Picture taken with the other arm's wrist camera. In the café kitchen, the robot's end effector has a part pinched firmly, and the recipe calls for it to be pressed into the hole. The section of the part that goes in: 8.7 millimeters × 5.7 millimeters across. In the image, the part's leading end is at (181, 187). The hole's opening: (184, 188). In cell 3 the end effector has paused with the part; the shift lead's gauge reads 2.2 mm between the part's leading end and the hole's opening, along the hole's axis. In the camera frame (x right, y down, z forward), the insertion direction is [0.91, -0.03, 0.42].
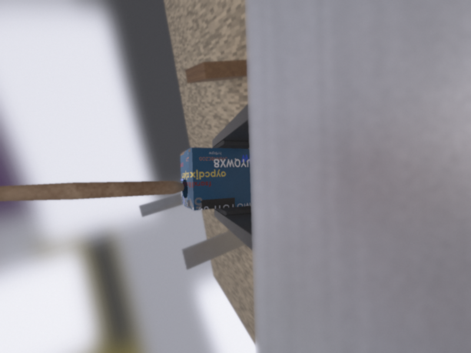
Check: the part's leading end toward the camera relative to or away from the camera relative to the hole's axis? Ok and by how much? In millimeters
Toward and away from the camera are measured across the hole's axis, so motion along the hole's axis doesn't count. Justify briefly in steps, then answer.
Leading end at (181, 187), hole at (184, 188)
Gap along the axis ≈ 2.2 mm
Pushed straight in, it lands at (186, 187)
Its miss has a component of 1.6 px toward the camera
Scale that way ≈ 0.47 px/mm
Offset = 1.6 / 0.47 = 3.4 mm
Answer: toward, 3.4 mm

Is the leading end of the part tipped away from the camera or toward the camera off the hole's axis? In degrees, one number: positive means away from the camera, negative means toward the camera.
+13
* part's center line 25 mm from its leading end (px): (120, 189)
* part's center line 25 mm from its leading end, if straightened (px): (119, 190)
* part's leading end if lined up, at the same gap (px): (180, 188)
